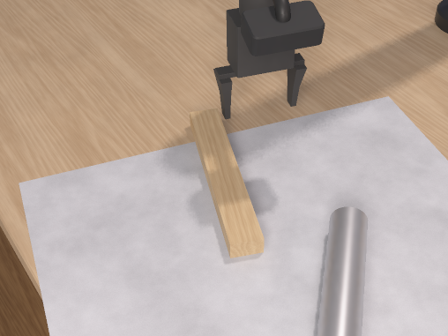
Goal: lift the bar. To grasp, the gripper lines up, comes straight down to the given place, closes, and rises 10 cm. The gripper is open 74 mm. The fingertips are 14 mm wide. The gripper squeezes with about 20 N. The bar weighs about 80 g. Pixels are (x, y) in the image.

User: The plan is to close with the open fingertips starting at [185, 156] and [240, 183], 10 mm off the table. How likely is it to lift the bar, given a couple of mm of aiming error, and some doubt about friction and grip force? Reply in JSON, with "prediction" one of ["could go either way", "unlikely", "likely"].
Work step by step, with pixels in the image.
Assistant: Way in: a finger hits the bar at [243, 180].
Answer: {"prediction": "unlikely"}
